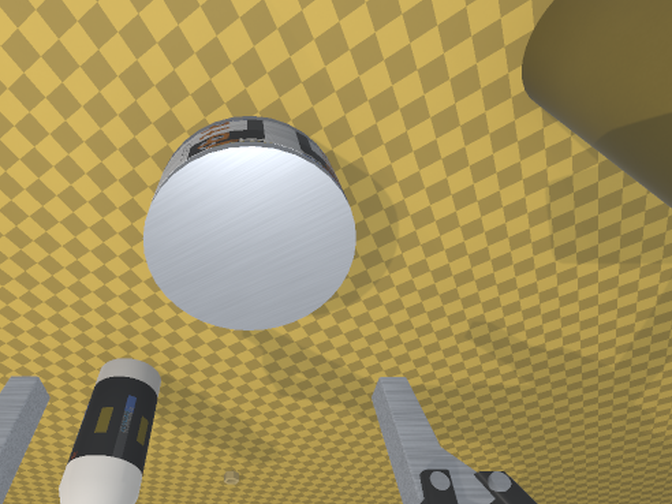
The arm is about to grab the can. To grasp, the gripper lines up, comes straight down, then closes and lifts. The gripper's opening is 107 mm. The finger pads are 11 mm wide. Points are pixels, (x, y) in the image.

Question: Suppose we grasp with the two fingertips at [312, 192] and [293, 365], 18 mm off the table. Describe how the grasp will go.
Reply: A finger hits the can on the way in.
